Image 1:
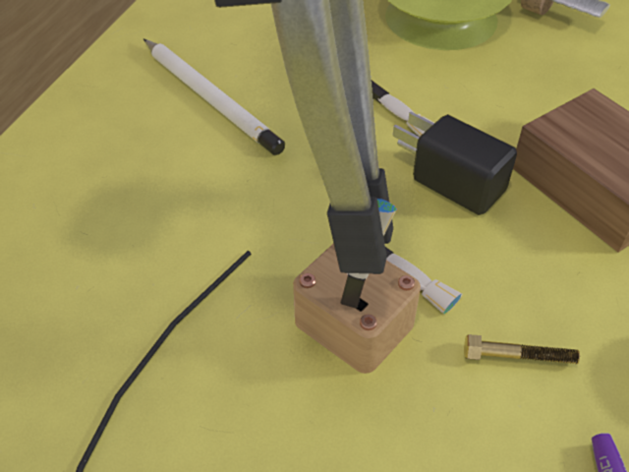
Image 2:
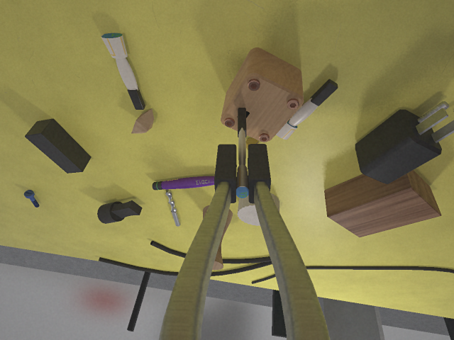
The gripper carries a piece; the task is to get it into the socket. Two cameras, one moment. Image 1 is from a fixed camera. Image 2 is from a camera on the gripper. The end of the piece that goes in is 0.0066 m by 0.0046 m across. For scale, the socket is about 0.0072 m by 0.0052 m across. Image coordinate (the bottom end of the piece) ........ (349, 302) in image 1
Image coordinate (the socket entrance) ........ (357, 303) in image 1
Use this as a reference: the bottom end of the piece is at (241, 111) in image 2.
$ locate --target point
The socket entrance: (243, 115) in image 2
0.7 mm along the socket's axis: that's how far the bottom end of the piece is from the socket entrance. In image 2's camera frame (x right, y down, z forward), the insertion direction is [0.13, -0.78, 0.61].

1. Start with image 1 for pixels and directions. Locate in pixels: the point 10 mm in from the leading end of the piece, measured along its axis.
(354, 284)
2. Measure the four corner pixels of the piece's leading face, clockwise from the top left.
(342, 295), (359, 299), (356, 309), (339, 304)
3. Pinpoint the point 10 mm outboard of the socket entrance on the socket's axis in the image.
(358, 287)
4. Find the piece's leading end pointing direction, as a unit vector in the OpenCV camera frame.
[-0.14, 0.69, 0.71]
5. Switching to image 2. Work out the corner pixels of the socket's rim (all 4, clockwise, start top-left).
(242, 109), (250, 112), (244, 120), (236, 117)
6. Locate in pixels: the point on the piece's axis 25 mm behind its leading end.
(242, 147)
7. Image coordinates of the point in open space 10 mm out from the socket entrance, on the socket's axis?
(241, 127)
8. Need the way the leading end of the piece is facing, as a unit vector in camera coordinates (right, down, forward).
[0.02, -0.86, 0.51]
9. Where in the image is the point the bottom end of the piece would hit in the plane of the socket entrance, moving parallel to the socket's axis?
(242, 110)
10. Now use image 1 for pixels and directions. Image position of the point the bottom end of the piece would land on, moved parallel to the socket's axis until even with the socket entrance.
(349, 303)
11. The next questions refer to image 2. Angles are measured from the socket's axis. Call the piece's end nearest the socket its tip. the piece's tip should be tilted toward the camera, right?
no
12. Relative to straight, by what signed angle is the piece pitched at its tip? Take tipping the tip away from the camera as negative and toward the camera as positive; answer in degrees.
+6.9°
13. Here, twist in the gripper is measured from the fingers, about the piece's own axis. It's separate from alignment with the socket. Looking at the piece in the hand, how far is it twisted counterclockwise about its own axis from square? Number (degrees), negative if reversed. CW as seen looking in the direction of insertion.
0.0
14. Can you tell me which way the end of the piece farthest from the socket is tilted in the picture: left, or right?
Right
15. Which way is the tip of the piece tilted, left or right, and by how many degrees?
Left, 6.3 degrees
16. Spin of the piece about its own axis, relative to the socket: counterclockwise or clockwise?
counterclockwise
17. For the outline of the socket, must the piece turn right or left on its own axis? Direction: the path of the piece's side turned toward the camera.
right
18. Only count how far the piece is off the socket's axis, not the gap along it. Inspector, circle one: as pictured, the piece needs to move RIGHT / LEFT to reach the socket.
Right
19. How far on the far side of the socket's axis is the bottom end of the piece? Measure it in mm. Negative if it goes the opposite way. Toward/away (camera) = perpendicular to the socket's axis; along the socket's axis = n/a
-3.0
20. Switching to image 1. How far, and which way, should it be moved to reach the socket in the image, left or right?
3.2 mm right
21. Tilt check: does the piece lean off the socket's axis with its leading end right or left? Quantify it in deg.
8.3° left
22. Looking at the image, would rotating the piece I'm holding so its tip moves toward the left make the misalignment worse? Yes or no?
Yes
